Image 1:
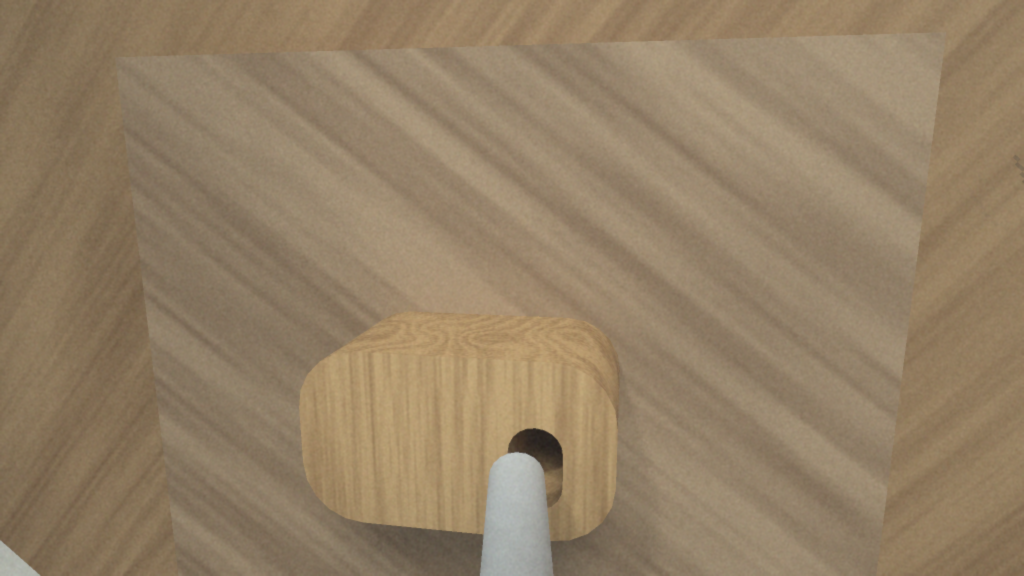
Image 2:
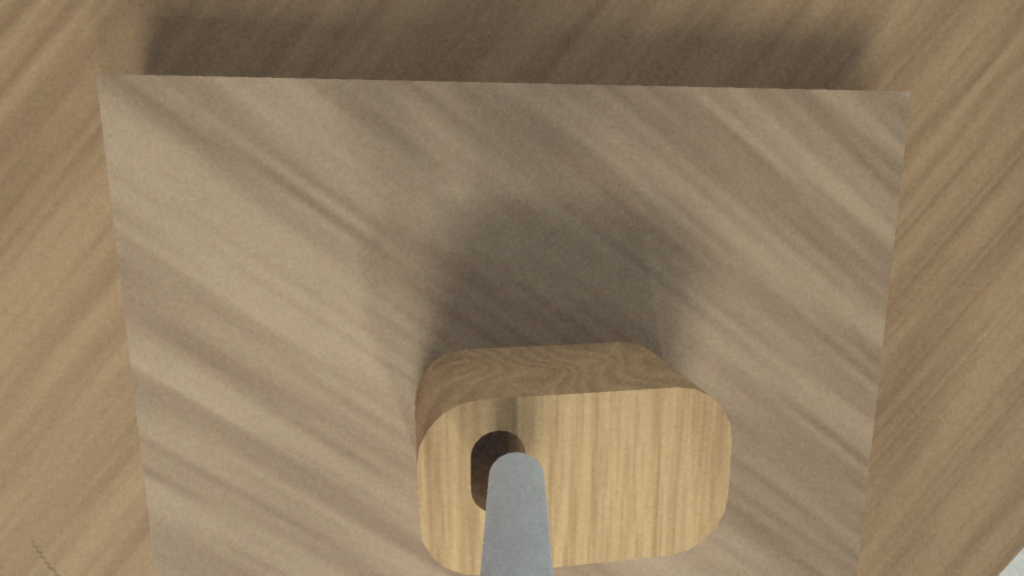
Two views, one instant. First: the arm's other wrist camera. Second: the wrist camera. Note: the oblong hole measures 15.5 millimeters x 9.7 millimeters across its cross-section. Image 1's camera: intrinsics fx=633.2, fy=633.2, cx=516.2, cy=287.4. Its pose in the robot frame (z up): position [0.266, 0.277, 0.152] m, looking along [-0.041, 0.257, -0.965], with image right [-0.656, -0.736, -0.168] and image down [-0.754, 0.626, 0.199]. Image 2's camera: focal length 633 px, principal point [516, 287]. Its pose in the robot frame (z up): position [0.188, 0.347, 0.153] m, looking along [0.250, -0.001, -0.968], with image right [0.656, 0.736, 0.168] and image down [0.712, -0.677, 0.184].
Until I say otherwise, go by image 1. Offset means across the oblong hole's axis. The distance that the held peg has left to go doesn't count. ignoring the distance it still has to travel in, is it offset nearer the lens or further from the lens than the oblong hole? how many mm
further from the lens, 0.7 mm
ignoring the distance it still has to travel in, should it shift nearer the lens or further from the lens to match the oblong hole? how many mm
nearer the lens, 0.7 mm
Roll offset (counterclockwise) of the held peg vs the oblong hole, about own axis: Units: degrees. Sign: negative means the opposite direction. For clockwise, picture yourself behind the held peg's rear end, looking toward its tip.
0
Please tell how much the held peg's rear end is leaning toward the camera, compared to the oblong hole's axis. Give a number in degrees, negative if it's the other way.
+3
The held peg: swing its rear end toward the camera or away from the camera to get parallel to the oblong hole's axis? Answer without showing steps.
away
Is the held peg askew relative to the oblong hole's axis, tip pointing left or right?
left
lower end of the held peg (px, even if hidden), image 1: [516, 492]
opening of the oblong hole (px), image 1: [535, 469]
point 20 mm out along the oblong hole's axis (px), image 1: [515, 535]
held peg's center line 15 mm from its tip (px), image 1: [516, 548]
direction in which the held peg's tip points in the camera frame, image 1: [0.00, -0.19, 0.98]
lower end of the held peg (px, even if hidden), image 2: [516, 492]
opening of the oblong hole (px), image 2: [498, 472]
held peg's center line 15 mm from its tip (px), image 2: [516, 547]
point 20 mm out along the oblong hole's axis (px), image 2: [517, 537]
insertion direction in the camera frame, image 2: [-0.17, -0.18, 0.97]
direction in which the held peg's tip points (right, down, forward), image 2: [0.00, -0.19, 0.98]
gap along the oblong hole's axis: 7.9 mm
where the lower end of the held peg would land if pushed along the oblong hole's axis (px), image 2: [509, 470]
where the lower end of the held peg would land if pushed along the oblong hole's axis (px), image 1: [524, 469]
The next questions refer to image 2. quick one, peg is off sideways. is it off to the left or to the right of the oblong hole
to the right
